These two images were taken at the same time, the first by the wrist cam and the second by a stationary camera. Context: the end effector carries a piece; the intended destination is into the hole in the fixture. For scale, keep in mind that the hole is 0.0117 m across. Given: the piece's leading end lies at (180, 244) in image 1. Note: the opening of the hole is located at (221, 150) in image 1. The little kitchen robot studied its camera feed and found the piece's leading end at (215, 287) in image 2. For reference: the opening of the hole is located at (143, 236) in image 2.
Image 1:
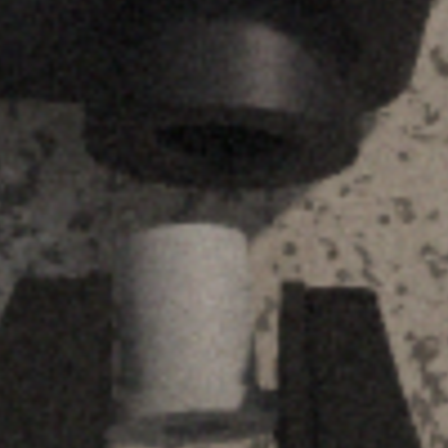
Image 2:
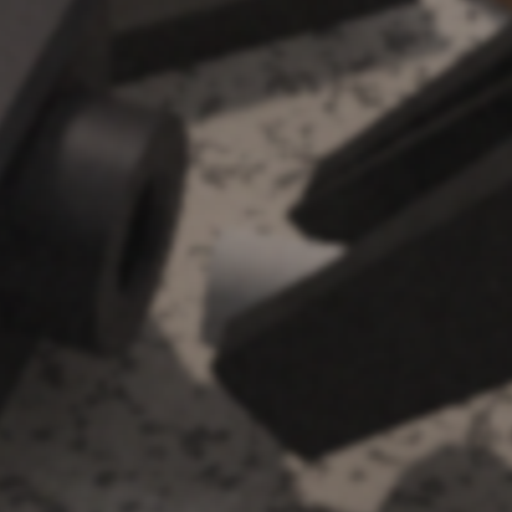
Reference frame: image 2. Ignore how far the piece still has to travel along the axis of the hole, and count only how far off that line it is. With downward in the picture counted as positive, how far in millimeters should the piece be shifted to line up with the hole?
-2.6 mm
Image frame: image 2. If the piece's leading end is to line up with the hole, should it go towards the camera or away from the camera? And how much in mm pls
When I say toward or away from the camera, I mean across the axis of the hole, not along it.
Away, 1.9 mm
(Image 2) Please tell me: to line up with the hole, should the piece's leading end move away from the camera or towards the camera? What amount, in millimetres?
Away, 1.9 mm
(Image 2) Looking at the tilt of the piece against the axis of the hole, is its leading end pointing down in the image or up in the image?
Down
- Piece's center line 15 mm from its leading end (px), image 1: (193, 414)
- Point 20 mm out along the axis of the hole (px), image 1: (212, 374)
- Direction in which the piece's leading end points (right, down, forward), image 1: [-0.08, -0.94, 0.32]
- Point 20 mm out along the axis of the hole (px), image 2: (341, 295)
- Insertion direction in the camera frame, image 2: [-0.91, -0.23, 0.34]
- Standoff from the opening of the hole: 8.6 mm
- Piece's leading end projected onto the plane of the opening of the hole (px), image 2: (131, 262)
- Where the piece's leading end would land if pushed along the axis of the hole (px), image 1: (184, 150)
